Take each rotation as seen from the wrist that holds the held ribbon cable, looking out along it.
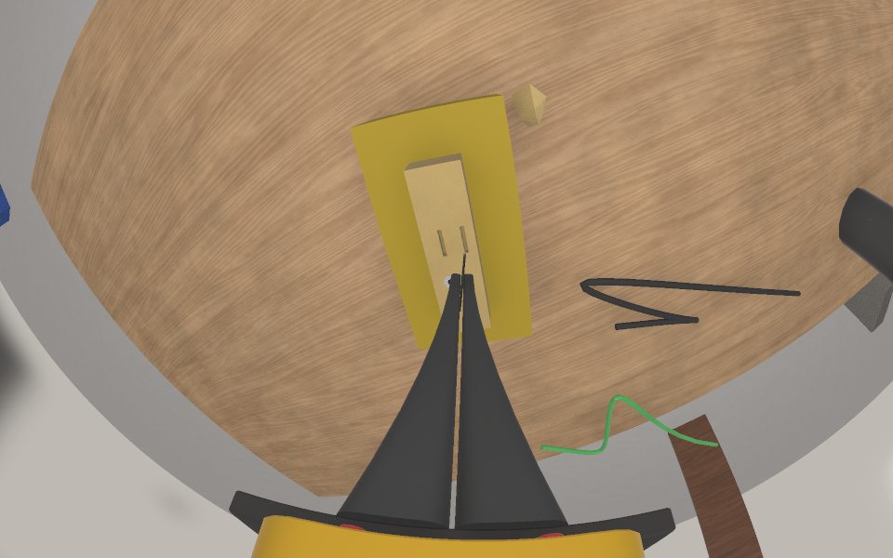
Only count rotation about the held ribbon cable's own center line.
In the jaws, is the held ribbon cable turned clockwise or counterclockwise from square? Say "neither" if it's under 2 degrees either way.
clockwise
